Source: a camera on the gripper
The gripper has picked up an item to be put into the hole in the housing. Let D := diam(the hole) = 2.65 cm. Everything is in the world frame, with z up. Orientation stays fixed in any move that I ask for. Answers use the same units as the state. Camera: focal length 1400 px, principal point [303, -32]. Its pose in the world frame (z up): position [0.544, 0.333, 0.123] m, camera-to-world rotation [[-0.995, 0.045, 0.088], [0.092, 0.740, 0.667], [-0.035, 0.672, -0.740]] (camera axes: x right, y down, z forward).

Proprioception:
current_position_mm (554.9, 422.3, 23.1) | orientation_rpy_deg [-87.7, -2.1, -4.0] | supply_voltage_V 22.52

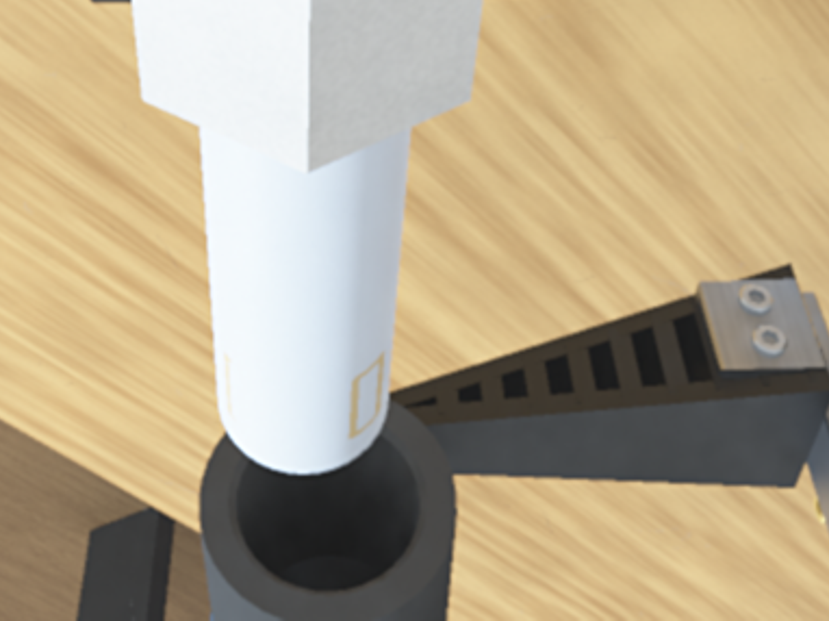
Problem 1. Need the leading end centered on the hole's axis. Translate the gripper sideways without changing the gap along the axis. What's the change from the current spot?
(-2.9, 0.2, -0.2)
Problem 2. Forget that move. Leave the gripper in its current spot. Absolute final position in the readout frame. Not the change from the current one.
(554.9, 422.3, 23.1)
